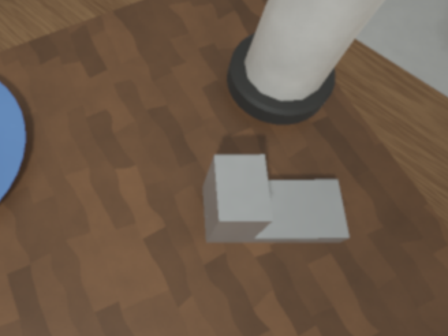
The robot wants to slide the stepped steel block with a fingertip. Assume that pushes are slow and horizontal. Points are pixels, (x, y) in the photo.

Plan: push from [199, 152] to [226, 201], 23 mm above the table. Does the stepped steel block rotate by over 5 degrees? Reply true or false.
true
